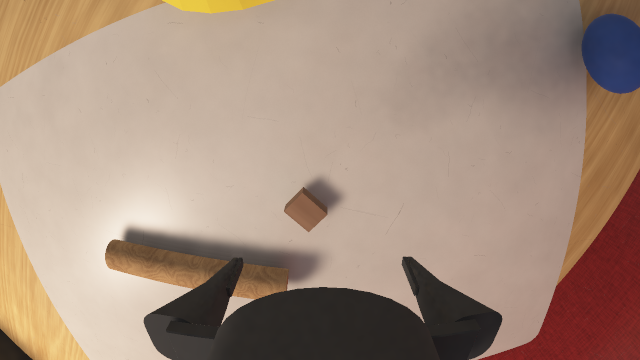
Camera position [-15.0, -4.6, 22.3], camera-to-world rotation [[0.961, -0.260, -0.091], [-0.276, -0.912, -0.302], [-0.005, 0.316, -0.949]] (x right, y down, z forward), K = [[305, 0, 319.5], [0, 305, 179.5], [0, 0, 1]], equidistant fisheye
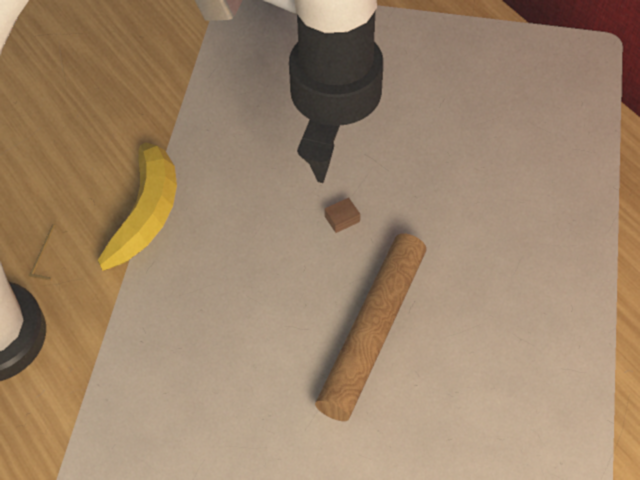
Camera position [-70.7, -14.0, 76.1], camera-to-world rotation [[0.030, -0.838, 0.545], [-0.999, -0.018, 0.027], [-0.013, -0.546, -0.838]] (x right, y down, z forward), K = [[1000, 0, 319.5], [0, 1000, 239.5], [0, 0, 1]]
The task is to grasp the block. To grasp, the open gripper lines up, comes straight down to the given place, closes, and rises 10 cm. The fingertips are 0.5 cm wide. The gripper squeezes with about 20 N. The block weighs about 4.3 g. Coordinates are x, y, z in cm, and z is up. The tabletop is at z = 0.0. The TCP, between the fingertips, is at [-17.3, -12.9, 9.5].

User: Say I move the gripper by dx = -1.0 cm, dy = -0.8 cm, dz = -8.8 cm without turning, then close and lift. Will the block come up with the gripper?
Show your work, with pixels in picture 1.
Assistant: Open fingertips: [261, 210] and [364, 209]
Their height above the table: 0.6 cm
Way in: clear.
The fingers overlap it by 0.7 cm from their tips.
Width at the pads: 3.3 cm
Once gripped, the pads press on it head-on.
Weight: about 4.3 g
Center of mass: [306, 209], 0.1 cm horizontally from the middle of where it's gripped
The pads can hold that.
Answer: Yes

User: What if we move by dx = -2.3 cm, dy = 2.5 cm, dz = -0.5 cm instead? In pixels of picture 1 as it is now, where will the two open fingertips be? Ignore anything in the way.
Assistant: [189, 224] and [345, 226]

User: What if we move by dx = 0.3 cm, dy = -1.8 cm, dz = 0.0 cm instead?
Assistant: [261, 287] and [411, 285]
